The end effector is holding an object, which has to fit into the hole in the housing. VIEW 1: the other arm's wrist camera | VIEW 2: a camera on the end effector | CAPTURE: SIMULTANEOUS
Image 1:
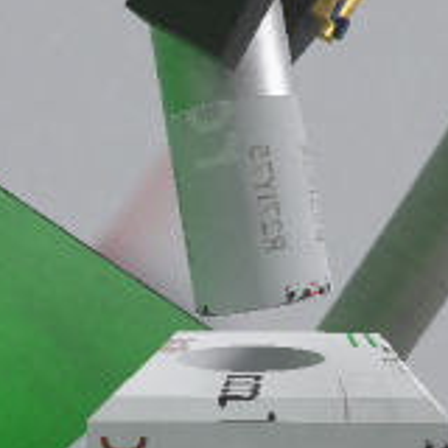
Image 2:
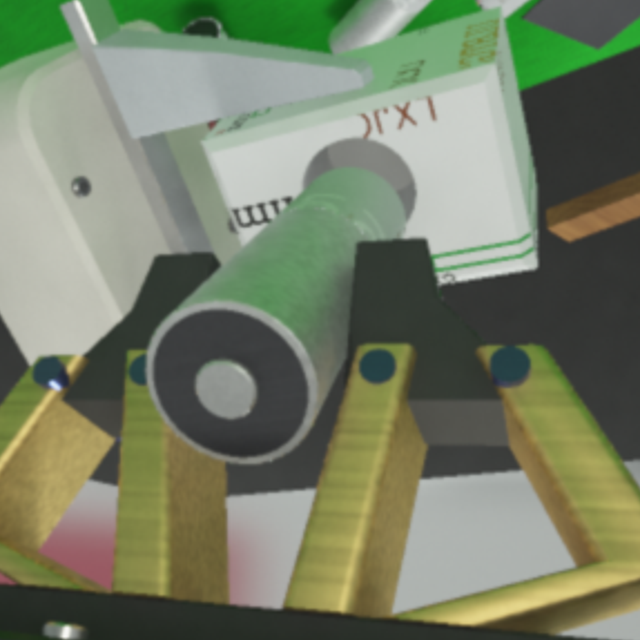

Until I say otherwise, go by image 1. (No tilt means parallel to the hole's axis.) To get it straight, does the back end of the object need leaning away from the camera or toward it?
Toward the camera
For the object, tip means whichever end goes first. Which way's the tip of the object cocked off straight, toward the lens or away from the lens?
Toward
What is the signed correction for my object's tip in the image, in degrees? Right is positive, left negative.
-10°
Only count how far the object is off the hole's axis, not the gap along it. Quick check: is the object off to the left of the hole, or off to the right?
It's off to the right.
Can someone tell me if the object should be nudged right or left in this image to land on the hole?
It should be nudged left.
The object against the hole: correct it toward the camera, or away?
away
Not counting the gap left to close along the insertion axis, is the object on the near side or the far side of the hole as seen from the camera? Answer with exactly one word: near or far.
near
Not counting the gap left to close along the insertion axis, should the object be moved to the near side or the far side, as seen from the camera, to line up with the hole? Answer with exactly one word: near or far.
far
